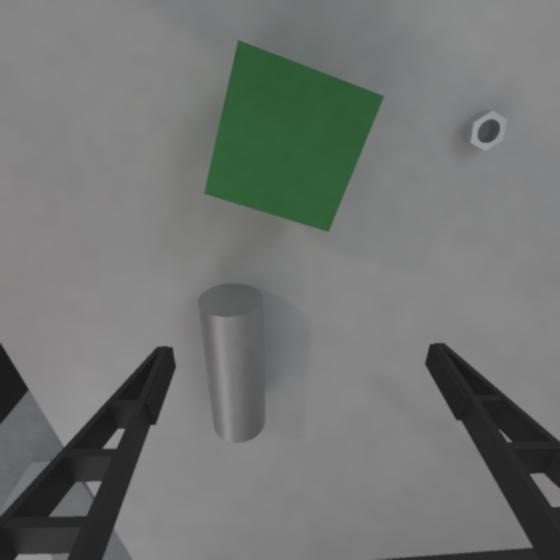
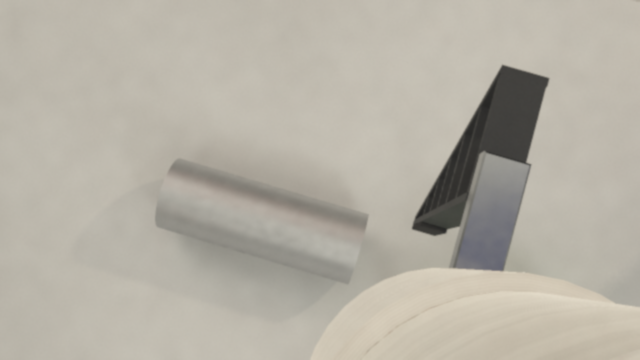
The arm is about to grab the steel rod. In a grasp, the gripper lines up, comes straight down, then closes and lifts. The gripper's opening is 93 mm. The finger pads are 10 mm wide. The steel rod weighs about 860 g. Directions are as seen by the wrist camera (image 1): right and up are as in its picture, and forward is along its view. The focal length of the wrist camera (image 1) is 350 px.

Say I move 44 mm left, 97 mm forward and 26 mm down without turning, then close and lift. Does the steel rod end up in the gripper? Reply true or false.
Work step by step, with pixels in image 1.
Open fingertips: (152, 363) and (296, 361)
Their height above the table: 18 mm
Way in: clear.
The fingers overlap it by 20 mm from their tips.
Width at the pads: 36 mm
Once gripped, the pads press on it head-on.
Weight: about 860 g
Center of mass: (235, 365), 2 mm horizontally from the middle of where it's gripped
The pads can hold that.
Answer: true

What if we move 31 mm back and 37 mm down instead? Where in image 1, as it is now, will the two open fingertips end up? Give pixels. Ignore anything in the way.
(140, 514) and (473, 507)

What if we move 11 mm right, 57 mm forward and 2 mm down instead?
(227, 337) and (402, 335)
